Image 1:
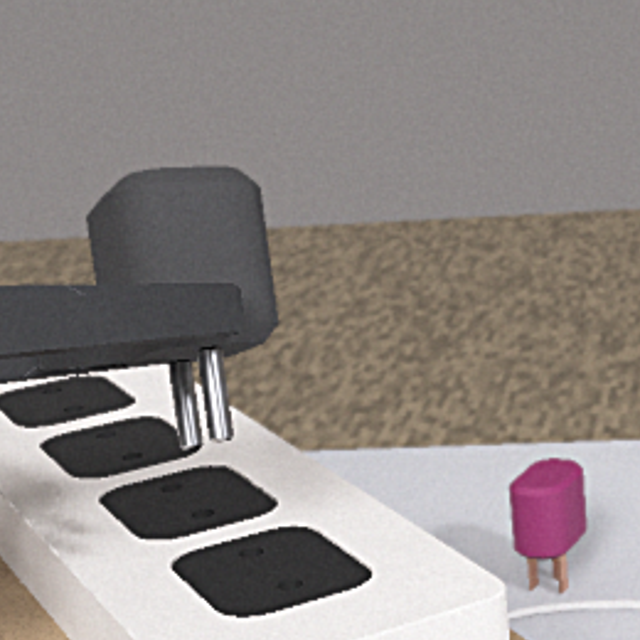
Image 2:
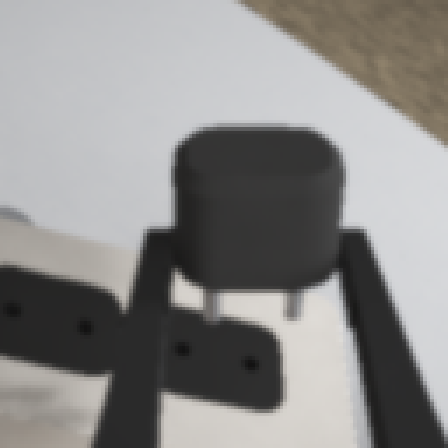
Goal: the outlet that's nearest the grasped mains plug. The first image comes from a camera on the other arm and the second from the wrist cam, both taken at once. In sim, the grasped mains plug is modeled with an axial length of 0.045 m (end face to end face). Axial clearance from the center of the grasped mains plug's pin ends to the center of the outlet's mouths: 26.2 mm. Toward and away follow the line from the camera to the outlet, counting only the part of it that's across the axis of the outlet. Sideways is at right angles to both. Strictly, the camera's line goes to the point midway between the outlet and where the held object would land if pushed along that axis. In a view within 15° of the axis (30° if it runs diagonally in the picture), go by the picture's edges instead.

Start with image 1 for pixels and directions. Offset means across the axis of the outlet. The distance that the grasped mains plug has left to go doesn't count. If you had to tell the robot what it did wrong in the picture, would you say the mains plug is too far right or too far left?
I'd say it's too far left.
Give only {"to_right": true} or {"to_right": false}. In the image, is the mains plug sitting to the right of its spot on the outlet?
{"to_right": false}
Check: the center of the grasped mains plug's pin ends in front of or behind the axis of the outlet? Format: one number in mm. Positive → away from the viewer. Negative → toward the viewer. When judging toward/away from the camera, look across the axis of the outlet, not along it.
-2.2
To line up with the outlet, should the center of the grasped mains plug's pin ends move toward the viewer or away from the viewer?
Away
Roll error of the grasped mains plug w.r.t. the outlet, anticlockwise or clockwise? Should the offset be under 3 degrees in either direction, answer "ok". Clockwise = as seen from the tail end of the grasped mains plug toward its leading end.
ok
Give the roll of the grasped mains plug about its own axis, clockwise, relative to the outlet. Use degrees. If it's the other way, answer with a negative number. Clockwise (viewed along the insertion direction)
+1
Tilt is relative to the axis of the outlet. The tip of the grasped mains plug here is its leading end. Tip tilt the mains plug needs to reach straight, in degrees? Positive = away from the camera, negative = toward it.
+21°
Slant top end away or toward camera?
toward
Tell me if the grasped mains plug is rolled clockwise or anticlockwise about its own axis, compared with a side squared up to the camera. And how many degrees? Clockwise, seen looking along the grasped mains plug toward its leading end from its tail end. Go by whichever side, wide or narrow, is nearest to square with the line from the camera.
Anticlockwise, 17 degrees
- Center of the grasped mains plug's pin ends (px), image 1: [206, 444]
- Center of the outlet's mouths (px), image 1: [270, 568]
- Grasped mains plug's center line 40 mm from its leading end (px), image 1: [173, 215]
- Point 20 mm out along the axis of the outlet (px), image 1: [254, 467]
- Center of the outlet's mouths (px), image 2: [217, 356]
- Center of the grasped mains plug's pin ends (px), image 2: [253, 317]
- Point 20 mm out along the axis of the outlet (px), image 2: [244, 308]
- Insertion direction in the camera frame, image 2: [-0.33, 0.71, 0.62]
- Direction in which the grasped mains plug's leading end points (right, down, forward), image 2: [0.00, 0.83, 0.56]
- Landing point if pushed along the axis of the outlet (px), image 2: [215, 380]
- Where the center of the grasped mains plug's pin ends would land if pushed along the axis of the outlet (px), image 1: [229, 578]
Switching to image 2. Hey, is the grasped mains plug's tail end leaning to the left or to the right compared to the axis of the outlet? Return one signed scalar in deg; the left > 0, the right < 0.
+21
